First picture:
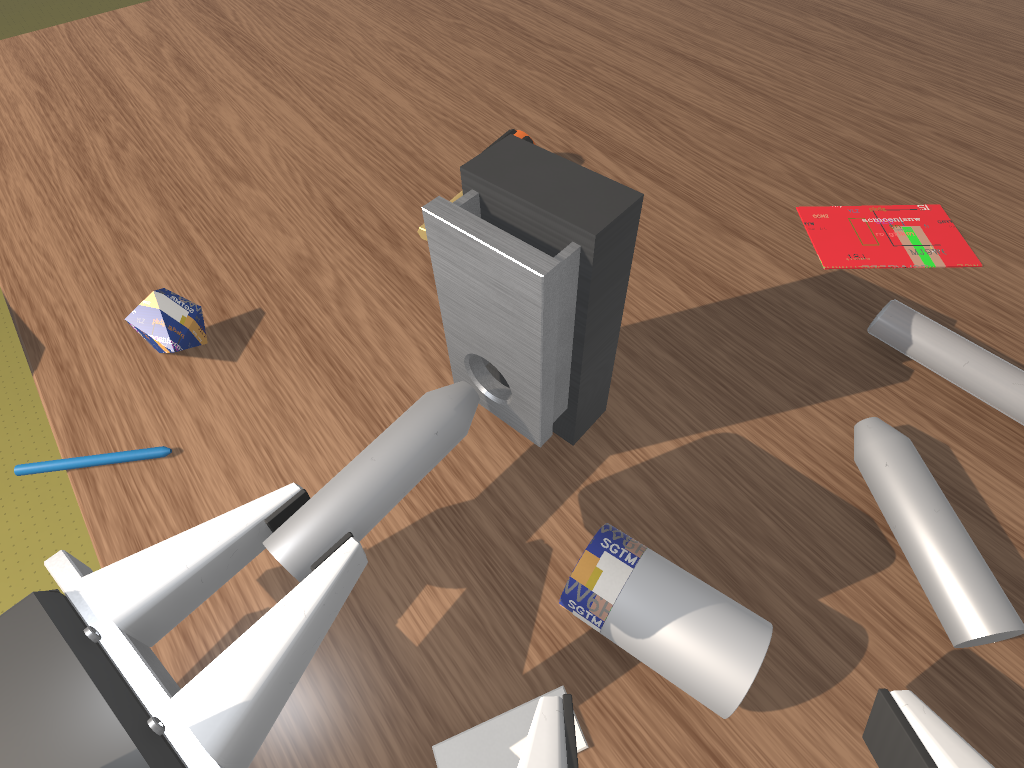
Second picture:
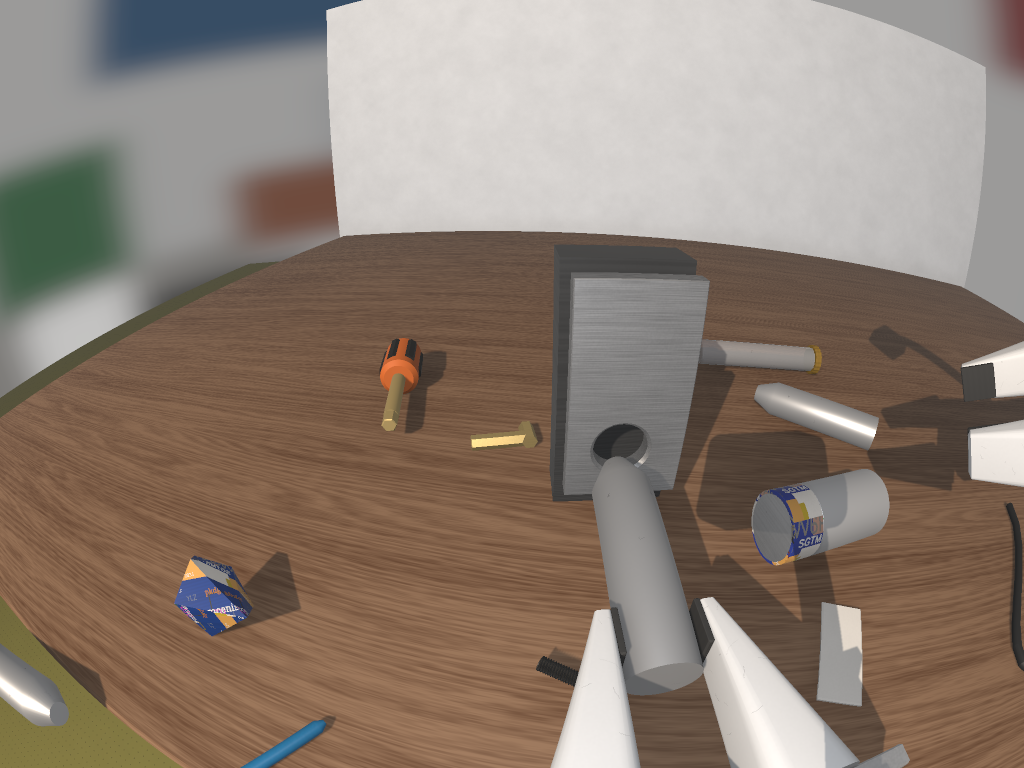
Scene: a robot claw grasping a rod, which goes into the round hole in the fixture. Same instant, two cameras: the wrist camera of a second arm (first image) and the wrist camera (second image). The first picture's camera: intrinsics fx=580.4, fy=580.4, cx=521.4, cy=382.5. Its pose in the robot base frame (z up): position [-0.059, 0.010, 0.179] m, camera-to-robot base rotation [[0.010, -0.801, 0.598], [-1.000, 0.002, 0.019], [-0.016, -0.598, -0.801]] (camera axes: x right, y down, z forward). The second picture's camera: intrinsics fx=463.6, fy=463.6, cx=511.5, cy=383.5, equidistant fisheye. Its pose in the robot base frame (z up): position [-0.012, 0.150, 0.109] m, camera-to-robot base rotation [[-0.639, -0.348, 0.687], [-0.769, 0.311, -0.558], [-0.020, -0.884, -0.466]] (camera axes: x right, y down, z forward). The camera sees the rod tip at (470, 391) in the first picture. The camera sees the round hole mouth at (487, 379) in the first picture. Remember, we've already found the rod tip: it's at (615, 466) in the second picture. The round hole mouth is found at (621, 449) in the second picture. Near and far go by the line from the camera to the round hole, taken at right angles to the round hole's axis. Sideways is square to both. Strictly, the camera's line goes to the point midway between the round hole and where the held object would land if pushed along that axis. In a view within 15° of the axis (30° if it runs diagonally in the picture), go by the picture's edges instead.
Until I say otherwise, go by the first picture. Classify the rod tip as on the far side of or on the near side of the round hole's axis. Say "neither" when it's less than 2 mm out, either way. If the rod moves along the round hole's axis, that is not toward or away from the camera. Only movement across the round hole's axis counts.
far side
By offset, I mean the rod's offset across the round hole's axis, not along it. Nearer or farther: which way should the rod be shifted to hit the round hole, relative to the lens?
Nearer
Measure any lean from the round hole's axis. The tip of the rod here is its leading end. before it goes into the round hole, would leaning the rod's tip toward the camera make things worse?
yes
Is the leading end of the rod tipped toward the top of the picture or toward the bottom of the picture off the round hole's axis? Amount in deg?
1.4° up
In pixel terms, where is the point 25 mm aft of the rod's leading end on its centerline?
(423, 436)
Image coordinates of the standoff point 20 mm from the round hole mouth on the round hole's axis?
(450, 413)
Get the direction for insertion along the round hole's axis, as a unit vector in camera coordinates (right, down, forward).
[0.65, -0.62, 0.45]
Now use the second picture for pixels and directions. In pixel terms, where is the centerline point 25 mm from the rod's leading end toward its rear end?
(627, 514)
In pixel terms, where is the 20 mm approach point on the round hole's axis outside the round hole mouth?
(631, 482)
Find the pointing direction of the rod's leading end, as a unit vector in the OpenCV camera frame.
[0.01, -0.52, 0.85]
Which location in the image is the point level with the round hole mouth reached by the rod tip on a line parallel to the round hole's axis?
(612, 455)
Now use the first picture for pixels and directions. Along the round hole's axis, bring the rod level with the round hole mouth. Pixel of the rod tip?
(482, 380)
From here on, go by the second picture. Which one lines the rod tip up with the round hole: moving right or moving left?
right
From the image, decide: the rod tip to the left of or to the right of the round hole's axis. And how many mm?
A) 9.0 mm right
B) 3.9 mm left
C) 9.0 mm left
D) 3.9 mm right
B
